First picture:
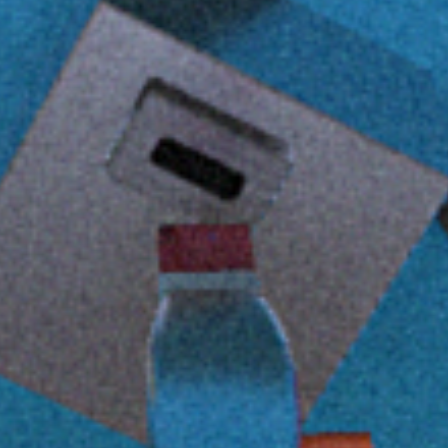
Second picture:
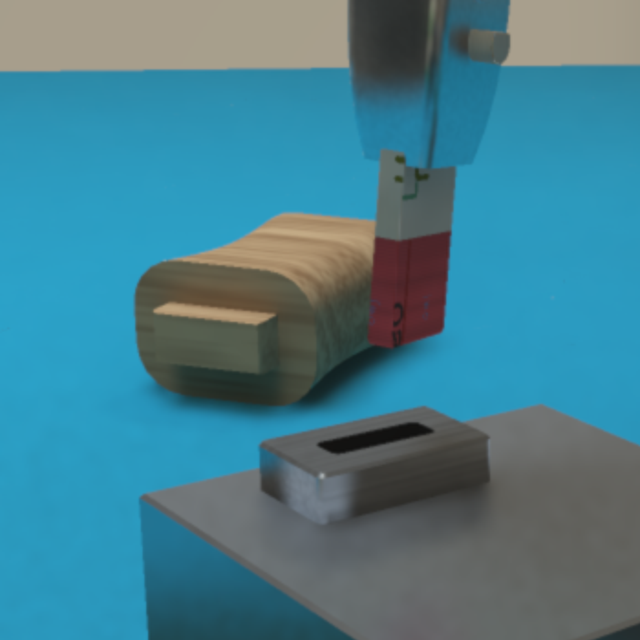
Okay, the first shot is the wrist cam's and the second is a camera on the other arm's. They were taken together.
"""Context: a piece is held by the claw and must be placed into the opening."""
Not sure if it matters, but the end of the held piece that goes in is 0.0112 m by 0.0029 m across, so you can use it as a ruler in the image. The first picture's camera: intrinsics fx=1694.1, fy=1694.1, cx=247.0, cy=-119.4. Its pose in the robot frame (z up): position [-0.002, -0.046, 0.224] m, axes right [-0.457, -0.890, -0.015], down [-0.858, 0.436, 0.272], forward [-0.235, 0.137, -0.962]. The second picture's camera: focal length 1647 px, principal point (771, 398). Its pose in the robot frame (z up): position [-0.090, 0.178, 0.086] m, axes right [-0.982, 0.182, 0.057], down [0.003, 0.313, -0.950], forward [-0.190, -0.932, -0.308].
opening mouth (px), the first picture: (198, 169)
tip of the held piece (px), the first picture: (203, 233)
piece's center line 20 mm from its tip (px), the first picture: (212, 325)
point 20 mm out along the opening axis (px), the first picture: (190, 243)
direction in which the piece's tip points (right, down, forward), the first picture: [-0.08, -0.31, 0.95]
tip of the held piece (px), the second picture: (406, 337)
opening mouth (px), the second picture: (376, 437)
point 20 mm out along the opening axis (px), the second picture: (373, 257)
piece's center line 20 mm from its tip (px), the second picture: (420, 149)
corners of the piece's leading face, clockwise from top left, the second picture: (368, 343), (420, 328), (442, 332), (392, 348)
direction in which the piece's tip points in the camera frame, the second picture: [-0.12, 0.96, 0.23]
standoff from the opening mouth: 11.4 mm
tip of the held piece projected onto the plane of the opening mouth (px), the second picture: (407, 438)
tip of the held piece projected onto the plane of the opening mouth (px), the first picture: (206, 192)

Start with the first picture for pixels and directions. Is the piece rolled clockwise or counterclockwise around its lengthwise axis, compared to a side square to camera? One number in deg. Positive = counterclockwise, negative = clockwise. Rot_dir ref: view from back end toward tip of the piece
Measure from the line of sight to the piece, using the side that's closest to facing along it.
-6

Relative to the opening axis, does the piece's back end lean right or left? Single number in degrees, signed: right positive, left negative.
5

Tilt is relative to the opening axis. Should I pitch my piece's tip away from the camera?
Yes.

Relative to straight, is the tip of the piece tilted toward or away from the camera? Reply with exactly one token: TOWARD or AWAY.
TOWARD

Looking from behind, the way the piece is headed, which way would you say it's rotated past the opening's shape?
Counterclockwise.

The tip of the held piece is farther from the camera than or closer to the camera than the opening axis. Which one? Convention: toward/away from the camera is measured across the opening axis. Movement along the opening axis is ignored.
farther

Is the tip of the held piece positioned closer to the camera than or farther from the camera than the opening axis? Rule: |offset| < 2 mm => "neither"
farther

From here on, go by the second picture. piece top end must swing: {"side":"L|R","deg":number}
{"side":"L","deg":5}

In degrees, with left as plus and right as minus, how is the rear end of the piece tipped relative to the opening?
-5°
